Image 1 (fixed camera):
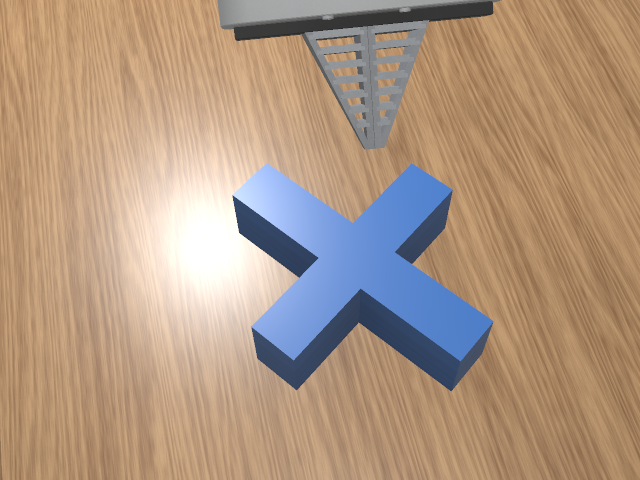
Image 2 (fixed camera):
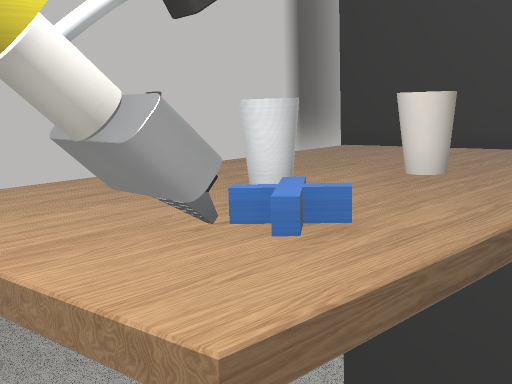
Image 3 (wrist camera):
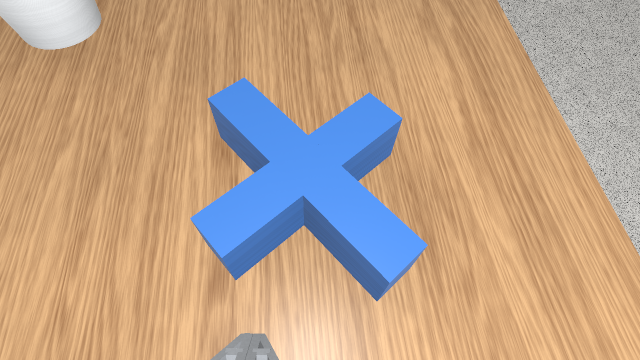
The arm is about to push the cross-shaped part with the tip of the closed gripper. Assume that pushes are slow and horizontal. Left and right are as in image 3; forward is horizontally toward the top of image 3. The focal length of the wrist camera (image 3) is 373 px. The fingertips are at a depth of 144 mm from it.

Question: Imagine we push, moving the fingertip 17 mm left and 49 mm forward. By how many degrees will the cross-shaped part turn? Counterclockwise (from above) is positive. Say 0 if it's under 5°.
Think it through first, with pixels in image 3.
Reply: The push goes from [253, 342] to [226, 223].
In image 3, it goes mostly up.
The center of mass is at [305, 181]. Projected to the push's height, it's at [306, 187].
The push's line passes left of the center of mass.
Pushing up, left of the center of mass, turns it clockwise.
Answer: -21

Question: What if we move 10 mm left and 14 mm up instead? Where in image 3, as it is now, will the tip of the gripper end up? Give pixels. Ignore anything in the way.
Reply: [220, 336]
